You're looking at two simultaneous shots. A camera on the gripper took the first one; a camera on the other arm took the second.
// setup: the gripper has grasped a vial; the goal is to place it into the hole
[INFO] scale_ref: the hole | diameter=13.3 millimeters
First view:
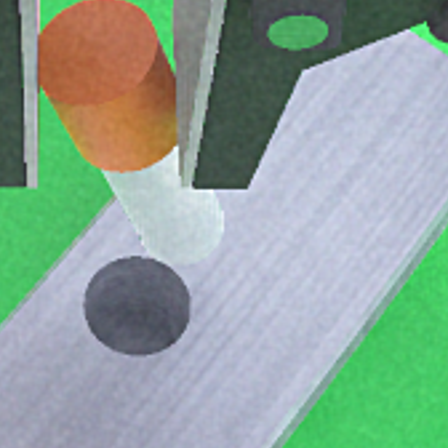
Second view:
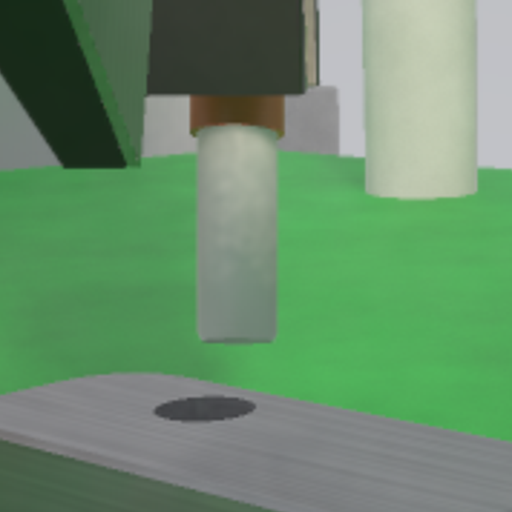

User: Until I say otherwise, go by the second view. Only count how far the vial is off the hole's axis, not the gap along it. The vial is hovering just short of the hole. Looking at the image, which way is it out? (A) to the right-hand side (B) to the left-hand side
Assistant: A
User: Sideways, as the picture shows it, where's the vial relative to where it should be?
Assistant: Too far right
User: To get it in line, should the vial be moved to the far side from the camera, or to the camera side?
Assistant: To the far side from the camera, 5.8 mm.
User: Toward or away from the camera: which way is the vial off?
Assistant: Toward the camera
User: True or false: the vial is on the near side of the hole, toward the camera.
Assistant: True
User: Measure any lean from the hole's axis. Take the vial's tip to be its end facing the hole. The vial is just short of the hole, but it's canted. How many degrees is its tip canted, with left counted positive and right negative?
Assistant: +2°
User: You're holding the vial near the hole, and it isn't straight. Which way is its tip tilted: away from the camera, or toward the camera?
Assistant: toward
